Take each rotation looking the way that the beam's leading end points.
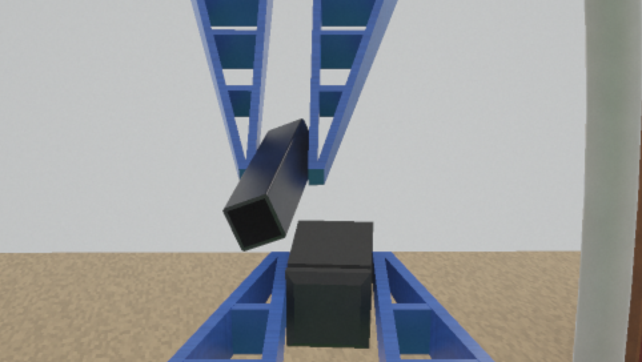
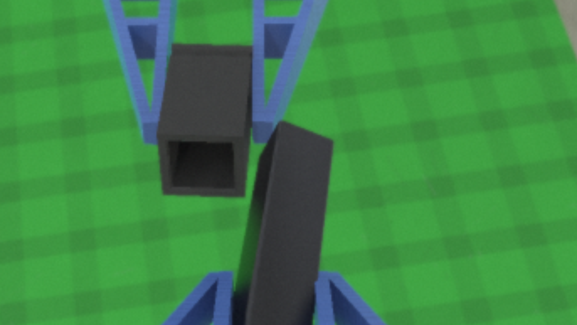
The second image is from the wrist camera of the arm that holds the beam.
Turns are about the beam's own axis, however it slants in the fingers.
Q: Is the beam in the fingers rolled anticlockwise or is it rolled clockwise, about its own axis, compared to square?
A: Clockwise

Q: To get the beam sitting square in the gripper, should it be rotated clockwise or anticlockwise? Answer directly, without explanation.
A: Anticlockwise
